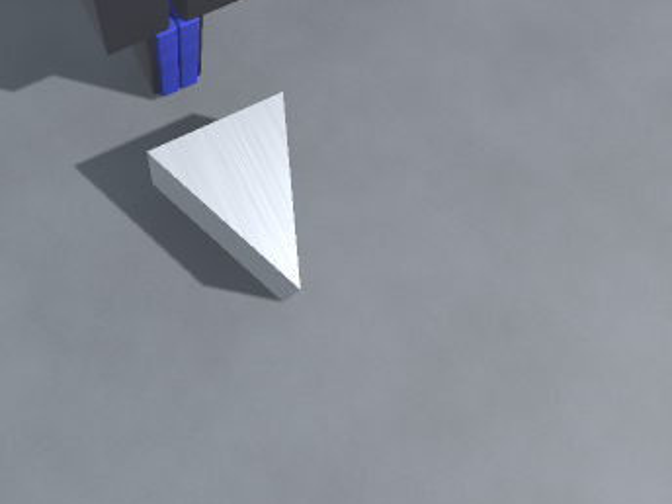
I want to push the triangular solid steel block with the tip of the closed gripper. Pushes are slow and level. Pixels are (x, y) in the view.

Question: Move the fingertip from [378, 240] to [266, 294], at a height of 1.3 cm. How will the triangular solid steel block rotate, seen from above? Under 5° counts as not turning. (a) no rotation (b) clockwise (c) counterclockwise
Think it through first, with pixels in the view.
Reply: In the view, it goes mostly left.
The center of mass is at [238, 191].
The push's line passes below the center of mass.
Pushing left, below the center of mass, turns it clockwise.
Answer: b
